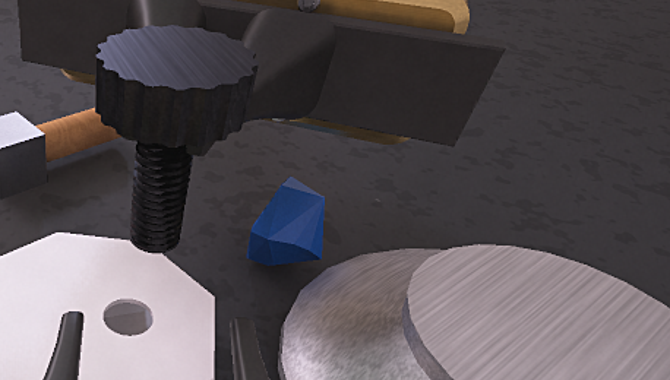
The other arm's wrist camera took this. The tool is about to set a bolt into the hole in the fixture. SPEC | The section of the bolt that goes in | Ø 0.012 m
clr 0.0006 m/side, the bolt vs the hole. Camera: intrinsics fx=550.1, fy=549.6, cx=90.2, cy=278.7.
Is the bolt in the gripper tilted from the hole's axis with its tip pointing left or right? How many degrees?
0°
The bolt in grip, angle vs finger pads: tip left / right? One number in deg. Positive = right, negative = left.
0
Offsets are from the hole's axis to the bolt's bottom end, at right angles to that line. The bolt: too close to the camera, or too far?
Too far
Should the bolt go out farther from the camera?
No
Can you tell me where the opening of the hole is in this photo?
(128, 316)
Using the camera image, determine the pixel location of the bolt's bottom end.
(154, 238)
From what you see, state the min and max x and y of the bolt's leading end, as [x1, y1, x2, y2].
[129, 222, 179, 254]
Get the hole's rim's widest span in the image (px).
51
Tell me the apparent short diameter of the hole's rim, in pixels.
37
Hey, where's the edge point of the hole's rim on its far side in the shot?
(130, 298)
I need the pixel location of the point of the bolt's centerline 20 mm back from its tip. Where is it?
(163, 163)
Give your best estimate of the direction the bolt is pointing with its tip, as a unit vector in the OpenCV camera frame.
[-0.01, 0.72, 0.69]
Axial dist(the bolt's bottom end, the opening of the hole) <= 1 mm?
No
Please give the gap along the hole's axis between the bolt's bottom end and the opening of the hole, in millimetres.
25.0
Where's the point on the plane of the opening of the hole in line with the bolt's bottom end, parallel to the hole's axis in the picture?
(145, 311)
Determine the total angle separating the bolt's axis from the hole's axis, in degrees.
0
